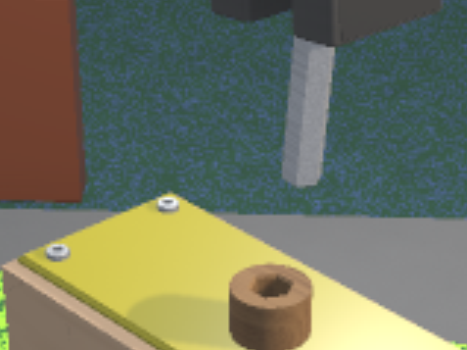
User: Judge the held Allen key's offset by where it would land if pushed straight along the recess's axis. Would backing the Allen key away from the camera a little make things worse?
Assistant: Yes

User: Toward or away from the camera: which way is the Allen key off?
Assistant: Away from the camera

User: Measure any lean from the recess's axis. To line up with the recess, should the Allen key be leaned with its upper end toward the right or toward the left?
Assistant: Its upper end should be leaned toward the left.

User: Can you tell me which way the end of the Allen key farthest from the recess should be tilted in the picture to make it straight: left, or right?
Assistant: Left

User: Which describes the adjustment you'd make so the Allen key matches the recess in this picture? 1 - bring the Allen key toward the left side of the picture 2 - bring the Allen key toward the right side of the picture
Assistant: 1

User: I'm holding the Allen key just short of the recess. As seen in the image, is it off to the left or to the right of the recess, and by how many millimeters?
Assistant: To the right, 4.9 mm

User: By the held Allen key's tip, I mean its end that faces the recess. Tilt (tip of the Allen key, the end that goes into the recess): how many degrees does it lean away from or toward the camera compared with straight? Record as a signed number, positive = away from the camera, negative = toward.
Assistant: 6°

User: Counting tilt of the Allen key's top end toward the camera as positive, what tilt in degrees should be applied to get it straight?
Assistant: -6°

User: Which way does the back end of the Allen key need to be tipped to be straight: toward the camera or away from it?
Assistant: The back end needs to be tipped away from the camera.
